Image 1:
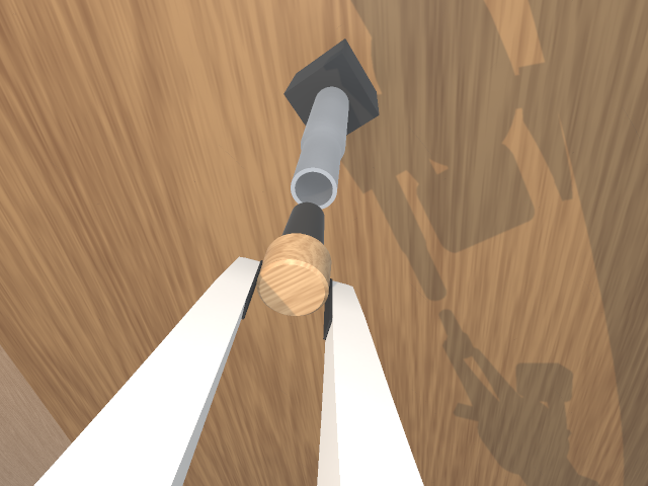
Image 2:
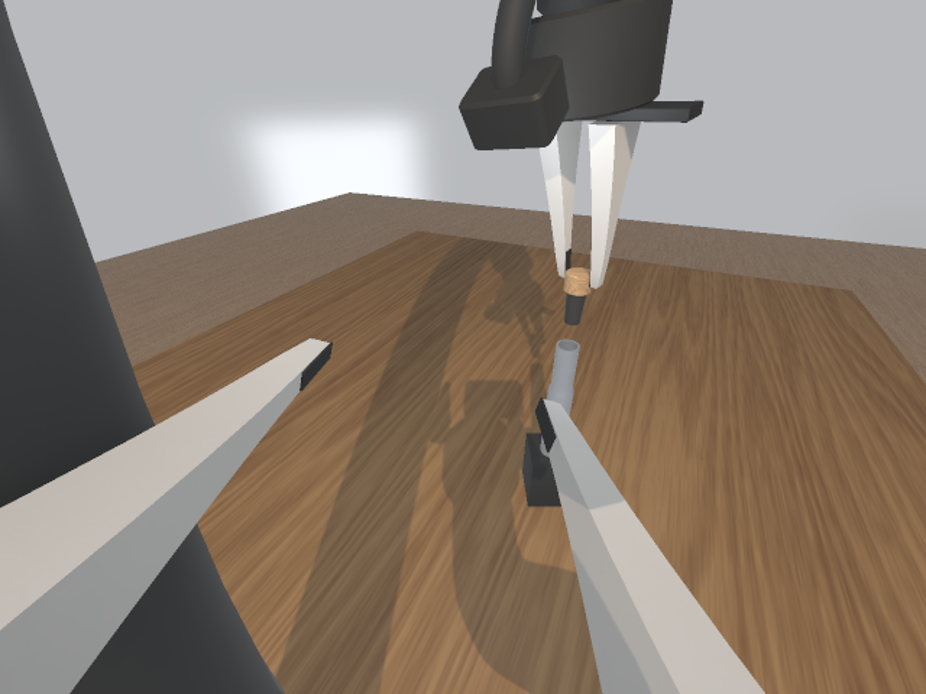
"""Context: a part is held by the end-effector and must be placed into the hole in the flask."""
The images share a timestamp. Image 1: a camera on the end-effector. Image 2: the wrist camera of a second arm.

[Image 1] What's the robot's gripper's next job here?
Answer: It's lined up and straight, so slide it straight in.
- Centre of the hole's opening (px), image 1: (313, 189)
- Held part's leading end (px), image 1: (307, 217)
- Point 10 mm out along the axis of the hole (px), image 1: (311, 200)
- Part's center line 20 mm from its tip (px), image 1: (301, 247)
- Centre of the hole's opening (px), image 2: (568, 345)
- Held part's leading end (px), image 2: (572, 321)
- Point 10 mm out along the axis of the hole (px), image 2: (569, 335)
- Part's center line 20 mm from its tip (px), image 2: (575, 298)
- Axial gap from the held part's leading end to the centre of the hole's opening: 22.5 mm
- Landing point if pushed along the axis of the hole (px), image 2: (568, 345)
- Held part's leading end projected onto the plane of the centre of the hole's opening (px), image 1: (313, 189)
